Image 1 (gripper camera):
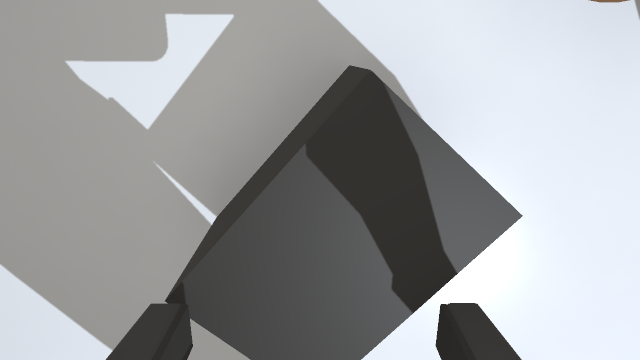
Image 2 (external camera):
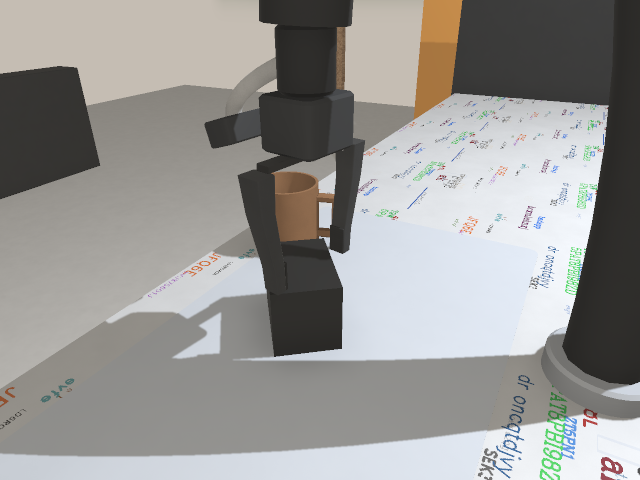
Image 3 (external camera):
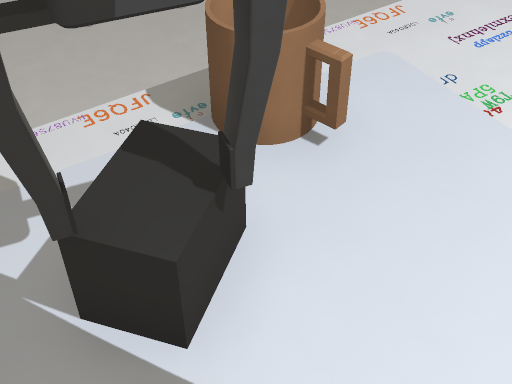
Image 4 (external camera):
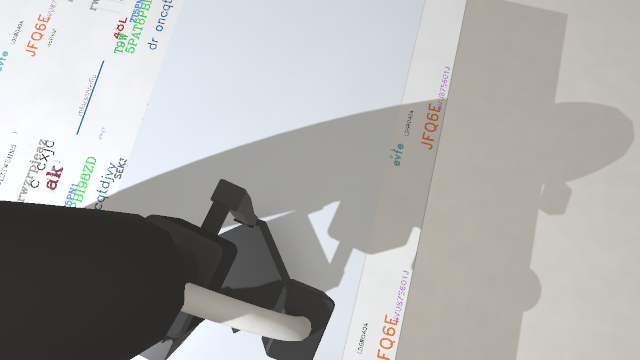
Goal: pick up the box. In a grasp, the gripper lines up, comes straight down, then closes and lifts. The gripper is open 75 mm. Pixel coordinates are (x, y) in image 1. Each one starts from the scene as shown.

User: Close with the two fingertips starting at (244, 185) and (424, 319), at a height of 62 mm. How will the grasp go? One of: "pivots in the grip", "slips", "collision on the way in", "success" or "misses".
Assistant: success

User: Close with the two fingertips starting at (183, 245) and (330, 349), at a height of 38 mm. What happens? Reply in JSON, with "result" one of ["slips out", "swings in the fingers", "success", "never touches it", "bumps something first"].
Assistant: {"result": "success"}

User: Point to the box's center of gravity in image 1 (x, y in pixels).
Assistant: (333, 216)

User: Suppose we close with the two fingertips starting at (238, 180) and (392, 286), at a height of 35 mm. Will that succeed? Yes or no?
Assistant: Yes

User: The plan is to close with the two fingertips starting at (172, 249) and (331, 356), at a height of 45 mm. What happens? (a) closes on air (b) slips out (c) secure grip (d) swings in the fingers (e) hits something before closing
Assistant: c

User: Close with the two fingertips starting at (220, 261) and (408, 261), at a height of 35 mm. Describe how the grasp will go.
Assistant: A finger hits the box on the way in.

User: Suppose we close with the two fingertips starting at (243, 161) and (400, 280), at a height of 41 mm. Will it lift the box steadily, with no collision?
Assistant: Yes
